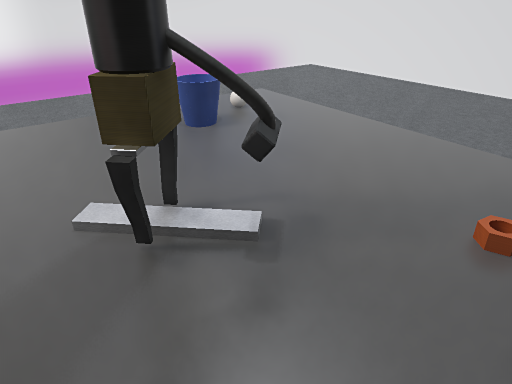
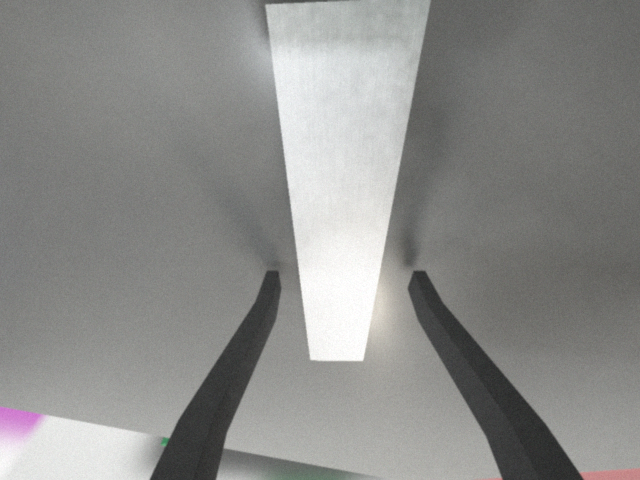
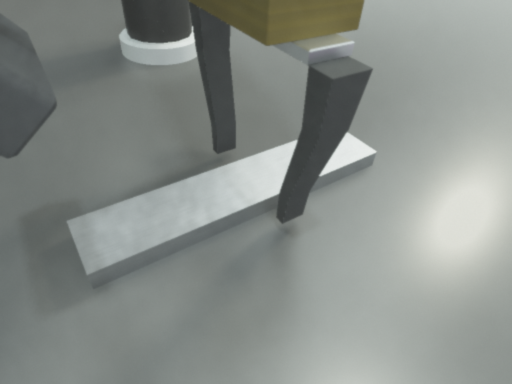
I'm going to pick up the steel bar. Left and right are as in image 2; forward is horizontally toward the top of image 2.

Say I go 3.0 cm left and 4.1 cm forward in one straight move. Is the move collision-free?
No
